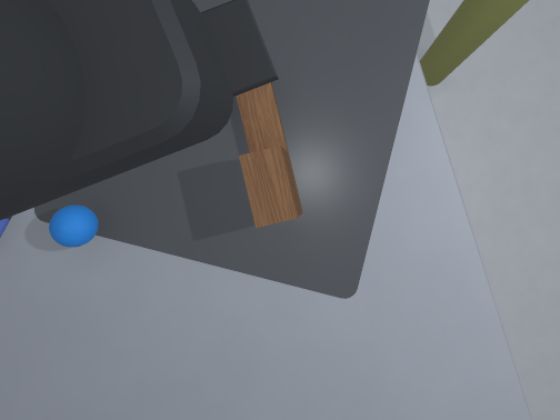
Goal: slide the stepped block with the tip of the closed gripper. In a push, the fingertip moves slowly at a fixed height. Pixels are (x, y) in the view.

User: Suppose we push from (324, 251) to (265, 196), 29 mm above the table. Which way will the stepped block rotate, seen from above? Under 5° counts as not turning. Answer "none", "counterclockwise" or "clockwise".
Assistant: clockwise
